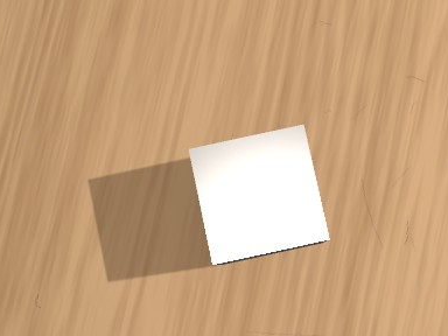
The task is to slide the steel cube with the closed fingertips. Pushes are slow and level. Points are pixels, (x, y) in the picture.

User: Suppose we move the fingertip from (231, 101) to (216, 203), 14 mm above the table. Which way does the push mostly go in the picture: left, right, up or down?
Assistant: down

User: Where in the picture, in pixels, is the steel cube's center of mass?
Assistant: (260, 199)

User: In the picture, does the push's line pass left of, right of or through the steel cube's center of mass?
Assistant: Left of it

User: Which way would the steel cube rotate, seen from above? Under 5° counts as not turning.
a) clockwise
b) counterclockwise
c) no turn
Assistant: b
